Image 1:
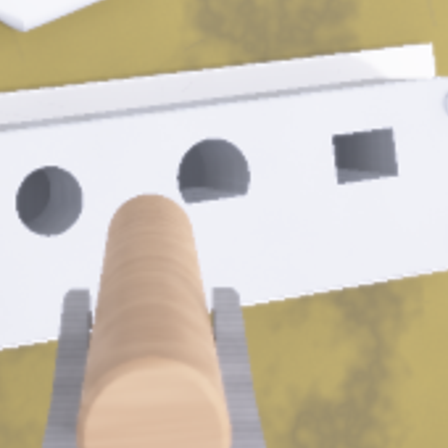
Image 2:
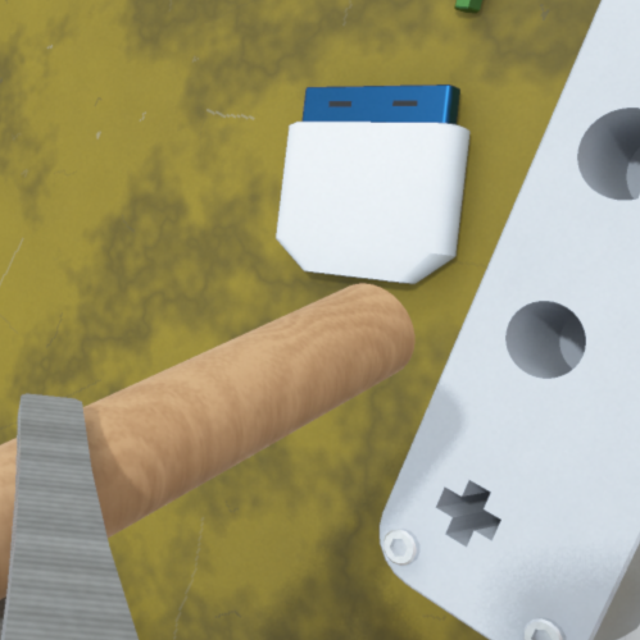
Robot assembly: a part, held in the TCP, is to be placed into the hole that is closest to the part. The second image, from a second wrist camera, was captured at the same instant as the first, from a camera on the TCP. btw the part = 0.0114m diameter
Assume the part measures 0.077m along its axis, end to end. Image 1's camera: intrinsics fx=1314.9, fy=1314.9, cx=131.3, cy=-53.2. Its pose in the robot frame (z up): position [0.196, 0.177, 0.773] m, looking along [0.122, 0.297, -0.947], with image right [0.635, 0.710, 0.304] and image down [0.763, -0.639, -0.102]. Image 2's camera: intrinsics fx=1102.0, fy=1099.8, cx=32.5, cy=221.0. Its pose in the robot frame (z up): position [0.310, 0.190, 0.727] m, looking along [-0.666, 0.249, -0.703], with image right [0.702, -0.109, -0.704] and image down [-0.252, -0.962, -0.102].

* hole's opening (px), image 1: (49, 201)
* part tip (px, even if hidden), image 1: (150, 236)
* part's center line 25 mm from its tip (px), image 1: (151, 278)
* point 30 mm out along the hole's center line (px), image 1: (98, 217)
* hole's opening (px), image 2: (544, 339)
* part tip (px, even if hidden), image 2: (373, 328)
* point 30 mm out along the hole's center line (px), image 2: (460, 333)
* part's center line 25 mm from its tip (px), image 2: (242, 395)
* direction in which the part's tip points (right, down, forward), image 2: [0.74, -0.22, 0.64]
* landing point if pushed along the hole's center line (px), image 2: (546, 340)
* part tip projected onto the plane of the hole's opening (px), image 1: (49, 202)

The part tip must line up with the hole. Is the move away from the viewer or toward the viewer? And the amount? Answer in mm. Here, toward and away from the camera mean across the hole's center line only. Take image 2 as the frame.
0 mm

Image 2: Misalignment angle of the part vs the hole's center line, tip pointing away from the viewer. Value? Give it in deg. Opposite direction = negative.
-4

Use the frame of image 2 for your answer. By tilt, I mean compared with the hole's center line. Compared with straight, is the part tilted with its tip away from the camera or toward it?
It's tilted with its tip toward the camera.

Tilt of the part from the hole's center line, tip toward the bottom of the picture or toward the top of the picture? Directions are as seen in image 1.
up

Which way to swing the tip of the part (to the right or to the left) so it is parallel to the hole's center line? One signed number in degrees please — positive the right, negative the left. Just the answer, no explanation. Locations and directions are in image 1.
-18

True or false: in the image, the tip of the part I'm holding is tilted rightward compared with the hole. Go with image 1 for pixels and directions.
True
